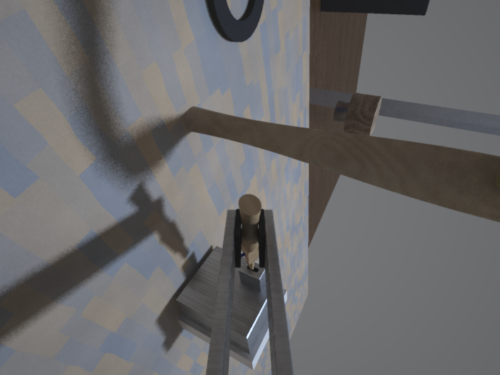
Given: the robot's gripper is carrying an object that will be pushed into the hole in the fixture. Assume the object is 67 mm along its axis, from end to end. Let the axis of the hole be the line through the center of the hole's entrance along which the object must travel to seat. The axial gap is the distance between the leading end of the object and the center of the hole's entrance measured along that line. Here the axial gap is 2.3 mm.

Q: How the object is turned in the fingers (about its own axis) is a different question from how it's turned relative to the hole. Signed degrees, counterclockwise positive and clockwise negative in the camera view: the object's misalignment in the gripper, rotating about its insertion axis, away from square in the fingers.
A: 29°
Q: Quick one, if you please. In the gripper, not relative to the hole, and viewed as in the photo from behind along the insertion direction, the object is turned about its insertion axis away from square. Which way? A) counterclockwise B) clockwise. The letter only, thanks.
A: A
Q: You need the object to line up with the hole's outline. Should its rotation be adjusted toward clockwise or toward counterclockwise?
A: It should be adjusted toward counterclockwise.
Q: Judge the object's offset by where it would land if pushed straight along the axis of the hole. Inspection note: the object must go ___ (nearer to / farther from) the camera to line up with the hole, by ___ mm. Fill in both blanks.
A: Nearer to, 1.1 mm
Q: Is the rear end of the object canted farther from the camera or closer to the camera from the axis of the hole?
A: closer
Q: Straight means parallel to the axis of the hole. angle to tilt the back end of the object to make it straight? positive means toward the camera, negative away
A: -13°
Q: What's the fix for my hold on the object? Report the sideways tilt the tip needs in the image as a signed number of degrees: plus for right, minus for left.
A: 3°
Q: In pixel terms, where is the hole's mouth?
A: (252, 268)
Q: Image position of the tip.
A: (249, 265)
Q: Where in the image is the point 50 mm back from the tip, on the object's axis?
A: (249, 224)
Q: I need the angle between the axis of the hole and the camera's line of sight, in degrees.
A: 33°
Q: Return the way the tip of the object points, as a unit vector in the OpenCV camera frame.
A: [0.00, 0.58, 0.82]
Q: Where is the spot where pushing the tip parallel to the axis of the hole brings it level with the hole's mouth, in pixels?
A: (250, 267)
